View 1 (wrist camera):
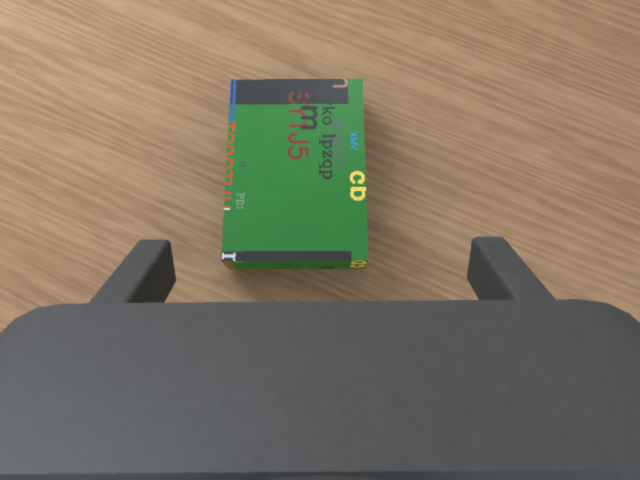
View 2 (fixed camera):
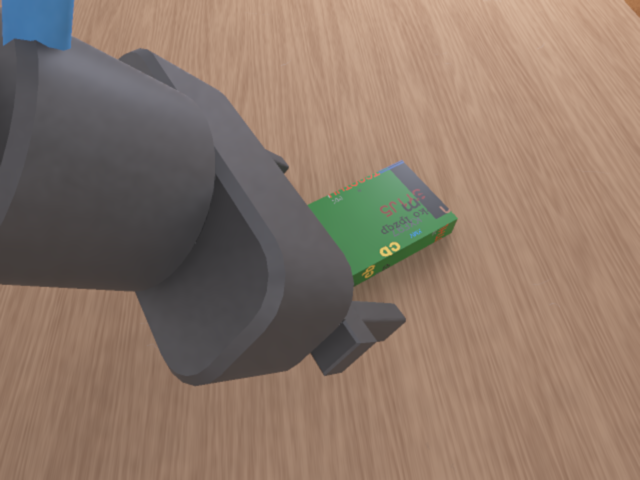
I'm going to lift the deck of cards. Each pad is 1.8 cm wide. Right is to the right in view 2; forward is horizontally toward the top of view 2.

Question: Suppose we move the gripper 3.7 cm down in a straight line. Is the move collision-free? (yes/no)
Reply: no
